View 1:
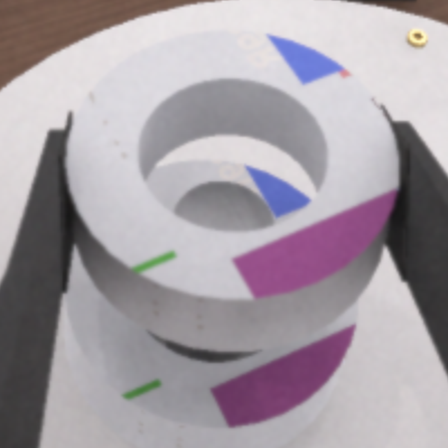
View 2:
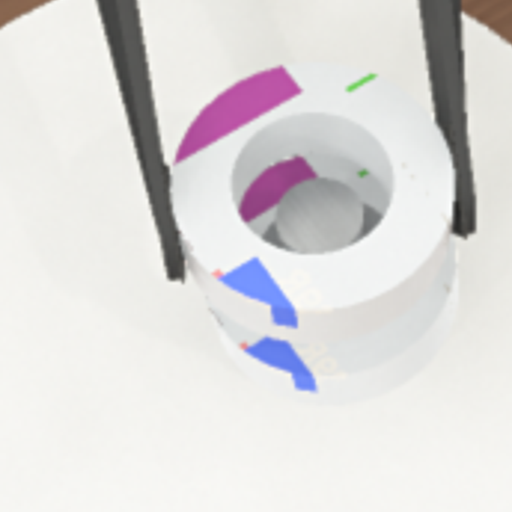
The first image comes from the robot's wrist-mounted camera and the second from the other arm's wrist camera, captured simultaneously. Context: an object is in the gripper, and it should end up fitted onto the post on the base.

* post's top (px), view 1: (223, 224)
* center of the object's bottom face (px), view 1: (229, 207)
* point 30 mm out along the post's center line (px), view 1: (245, 102)
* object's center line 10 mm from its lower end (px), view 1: (232, 167)
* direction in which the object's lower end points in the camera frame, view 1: [-0.03, 0.74, 0.67]
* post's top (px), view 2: (319, 216)
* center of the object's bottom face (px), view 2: (315, 220)
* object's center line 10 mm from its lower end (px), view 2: (313, 193)
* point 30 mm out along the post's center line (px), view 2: (300, 125)
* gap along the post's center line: 1.9 mm
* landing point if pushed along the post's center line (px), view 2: (316, 225)
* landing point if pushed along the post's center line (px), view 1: (228, 214)

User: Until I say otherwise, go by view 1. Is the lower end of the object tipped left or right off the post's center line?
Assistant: right

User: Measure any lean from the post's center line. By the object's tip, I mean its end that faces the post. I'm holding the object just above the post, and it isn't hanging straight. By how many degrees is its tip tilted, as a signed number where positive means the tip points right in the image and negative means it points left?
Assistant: 4°

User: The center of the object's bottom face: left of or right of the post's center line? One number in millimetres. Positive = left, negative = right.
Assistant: -0.4

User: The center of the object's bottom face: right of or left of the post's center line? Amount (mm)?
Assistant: right, 0.4 mm

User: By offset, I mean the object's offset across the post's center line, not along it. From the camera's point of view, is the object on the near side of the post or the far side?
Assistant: The far side.

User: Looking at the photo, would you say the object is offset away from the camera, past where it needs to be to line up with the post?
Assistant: Yes

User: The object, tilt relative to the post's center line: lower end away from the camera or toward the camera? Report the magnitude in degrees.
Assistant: toward, 1°

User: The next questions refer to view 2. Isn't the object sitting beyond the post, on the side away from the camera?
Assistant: No
